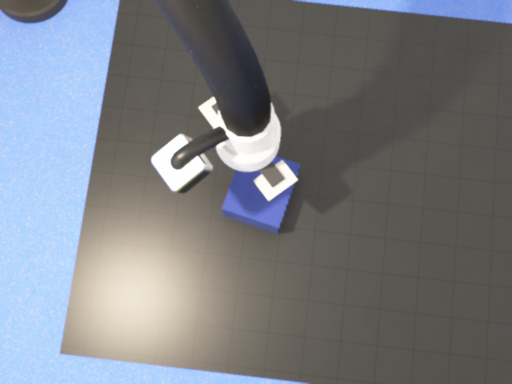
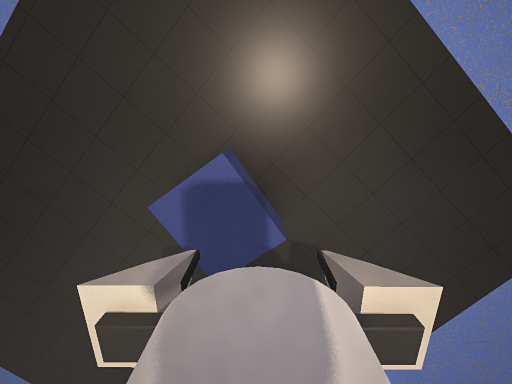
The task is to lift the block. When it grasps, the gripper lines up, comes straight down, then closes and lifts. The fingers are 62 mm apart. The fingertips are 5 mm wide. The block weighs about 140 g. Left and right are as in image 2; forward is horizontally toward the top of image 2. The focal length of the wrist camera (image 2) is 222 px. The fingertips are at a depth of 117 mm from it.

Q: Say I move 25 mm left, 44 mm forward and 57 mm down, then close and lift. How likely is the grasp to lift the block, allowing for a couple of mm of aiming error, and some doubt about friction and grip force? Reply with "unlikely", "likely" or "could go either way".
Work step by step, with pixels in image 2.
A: Open fingertips: (181, 157) and (267, 157)
Their height above the table: 11 mm
Way in: clear.
The fingers overlap it by 26 mm from their tips.
They meet a corner or a slope.
That's too steep for friction to hold.
Answer: unlikely
